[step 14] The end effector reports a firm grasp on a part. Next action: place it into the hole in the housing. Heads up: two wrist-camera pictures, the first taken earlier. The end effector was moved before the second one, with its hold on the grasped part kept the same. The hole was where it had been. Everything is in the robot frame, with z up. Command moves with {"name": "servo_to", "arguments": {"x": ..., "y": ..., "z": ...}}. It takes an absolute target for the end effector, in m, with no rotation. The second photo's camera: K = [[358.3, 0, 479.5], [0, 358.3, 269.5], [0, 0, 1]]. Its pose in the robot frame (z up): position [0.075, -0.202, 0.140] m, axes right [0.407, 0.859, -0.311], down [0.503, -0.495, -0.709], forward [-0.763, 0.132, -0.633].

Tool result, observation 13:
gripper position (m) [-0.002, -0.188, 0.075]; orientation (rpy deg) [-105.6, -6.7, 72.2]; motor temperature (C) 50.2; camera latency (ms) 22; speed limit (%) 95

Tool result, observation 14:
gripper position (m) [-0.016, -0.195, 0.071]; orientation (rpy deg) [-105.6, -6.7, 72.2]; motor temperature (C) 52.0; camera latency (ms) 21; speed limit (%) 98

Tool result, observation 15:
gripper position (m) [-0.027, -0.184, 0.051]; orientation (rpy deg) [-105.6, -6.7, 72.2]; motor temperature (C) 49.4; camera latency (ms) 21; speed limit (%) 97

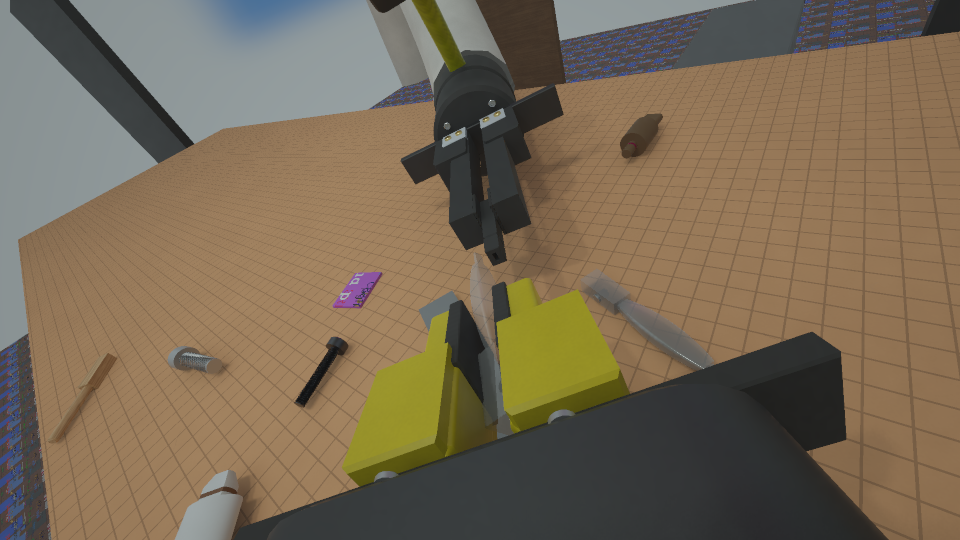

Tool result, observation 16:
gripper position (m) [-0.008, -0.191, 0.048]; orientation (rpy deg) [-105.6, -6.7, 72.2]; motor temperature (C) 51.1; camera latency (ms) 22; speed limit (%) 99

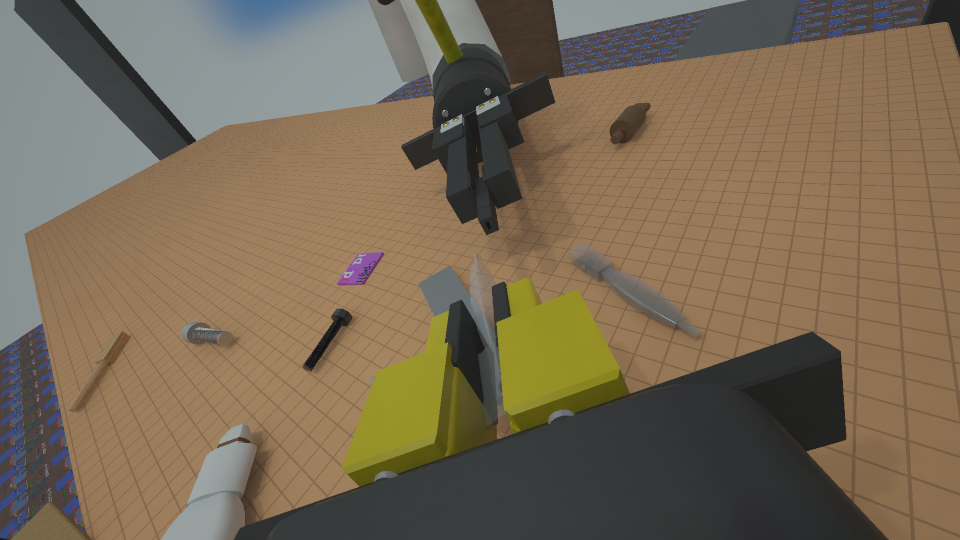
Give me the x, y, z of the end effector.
[-0.008, -0.191, 0.048]
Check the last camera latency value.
22 ms
